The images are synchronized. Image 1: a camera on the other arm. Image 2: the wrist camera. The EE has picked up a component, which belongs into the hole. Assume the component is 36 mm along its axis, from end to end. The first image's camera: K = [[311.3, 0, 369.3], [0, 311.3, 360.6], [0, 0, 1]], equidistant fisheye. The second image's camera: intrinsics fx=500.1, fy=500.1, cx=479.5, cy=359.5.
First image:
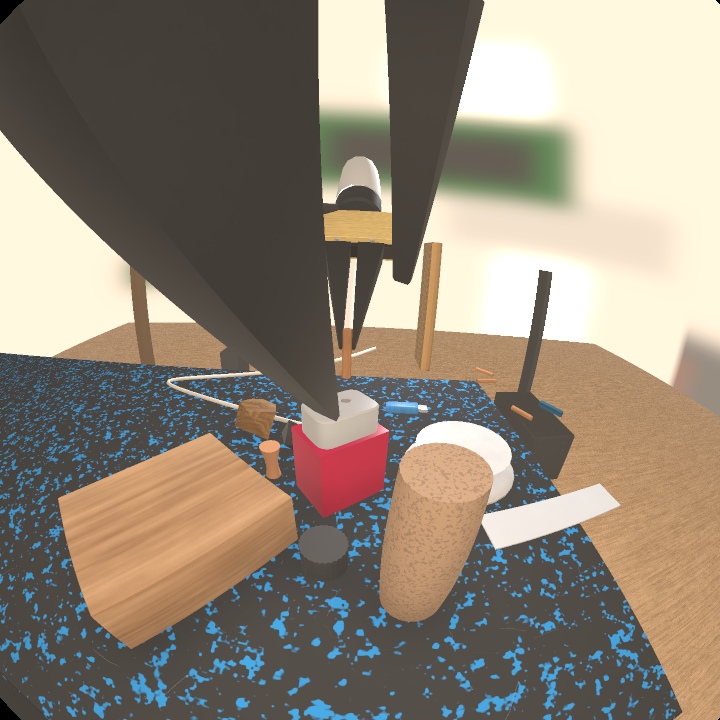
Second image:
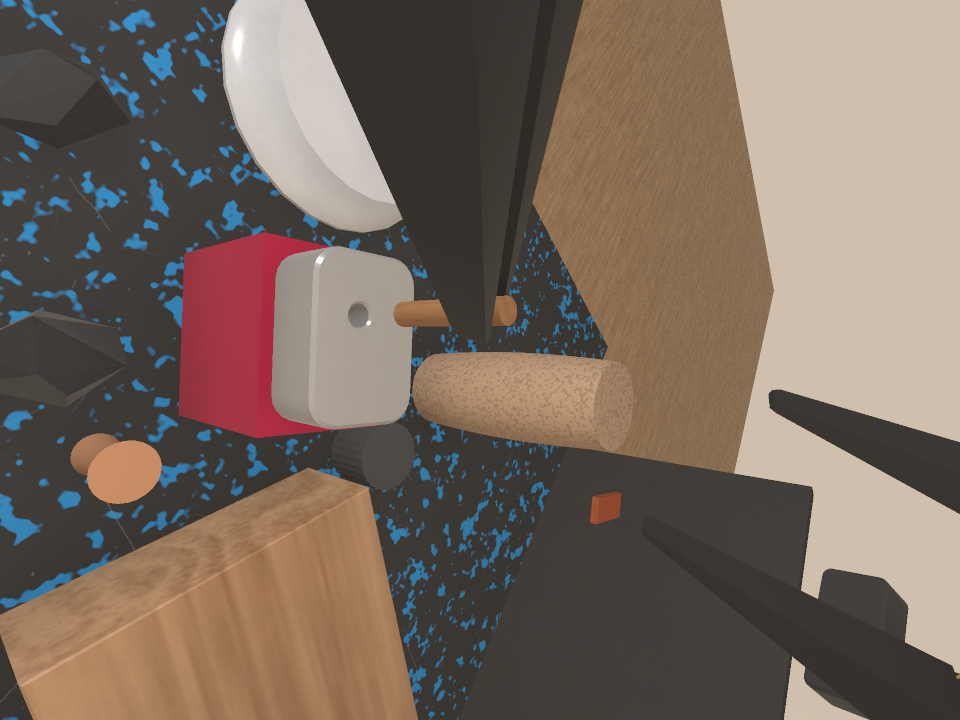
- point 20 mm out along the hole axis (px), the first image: (346, 376)
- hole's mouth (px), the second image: (360, 315)
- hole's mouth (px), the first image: (345, 400)
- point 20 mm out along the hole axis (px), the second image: (404, 314)
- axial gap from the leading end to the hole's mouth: 0.0194 m
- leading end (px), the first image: (346, 376)
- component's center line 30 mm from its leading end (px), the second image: (486, 311)
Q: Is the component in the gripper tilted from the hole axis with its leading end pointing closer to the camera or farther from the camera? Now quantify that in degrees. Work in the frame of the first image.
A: 0.0 deg
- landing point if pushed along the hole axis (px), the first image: (345, 400)
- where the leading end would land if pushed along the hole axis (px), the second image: (360, 315)
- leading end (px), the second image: (403, 314)
